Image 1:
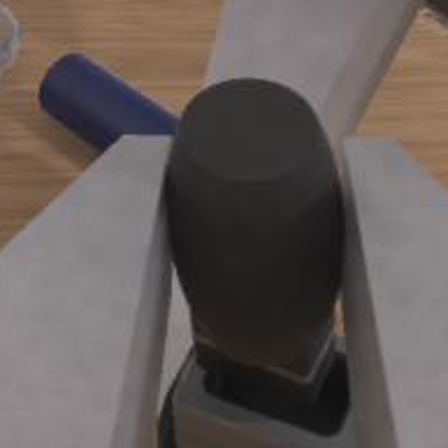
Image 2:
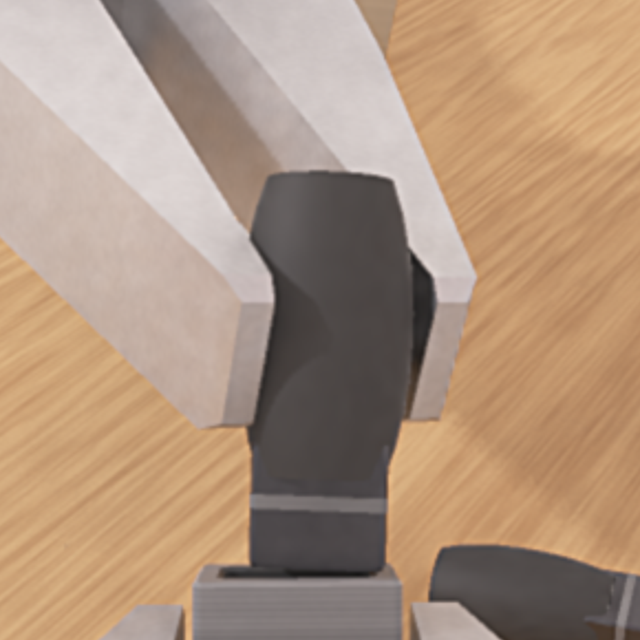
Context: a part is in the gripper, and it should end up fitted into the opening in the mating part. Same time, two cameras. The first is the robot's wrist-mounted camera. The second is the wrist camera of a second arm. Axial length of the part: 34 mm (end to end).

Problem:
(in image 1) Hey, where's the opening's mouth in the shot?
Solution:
(282,376)

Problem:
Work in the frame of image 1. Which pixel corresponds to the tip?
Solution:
(266,361)

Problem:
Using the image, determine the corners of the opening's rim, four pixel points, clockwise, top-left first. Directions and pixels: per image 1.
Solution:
(234,319), (362,363), (334,437), (202,389)

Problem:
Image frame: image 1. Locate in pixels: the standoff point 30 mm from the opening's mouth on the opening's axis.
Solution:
(285,180)

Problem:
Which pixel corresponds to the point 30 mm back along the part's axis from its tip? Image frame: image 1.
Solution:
(251,160)

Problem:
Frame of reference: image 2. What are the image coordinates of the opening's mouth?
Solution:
(296,571)

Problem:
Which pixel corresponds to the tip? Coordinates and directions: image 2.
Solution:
(318,565)

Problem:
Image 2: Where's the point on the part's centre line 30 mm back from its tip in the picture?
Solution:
(328,225)

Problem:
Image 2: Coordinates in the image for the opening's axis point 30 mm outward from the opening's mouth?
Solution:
(294,233)

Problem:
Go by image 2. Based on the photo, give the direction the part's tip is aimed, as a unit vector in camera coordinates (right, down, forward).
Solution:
[-0.03, 1.00, 0.00]

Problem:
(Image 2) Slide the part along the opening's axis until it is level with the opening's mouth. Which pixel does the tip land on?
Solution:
(318,572)

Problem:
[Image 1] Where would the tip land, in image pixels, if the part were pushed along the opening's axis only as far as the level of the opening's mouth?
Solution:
(266,365)

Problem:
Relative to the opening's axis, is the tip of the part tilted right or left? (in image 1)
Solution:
right

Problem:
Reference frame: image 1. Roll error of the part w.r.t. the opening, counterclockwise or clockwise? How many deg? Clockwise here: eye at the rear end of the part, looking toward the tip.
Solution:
clockwise, 4°

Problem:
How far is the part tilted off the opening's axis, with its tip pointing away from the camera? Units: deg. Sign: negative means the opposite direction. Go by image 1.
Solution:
-1

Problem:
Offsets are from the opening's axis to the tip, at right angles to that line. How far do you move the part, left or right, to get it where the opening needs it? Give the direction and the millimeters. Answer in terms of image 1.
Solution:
1.6 mm right

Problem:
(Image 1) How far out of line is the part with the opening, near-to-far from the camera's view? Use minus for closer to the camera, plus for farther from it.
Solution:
+1.2 mm

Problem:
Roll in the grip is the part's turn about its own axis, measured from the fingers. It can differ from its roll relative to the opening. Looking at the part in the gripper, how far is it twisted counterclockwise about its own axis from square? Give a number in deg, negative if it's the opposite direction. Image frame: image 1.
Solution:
-25
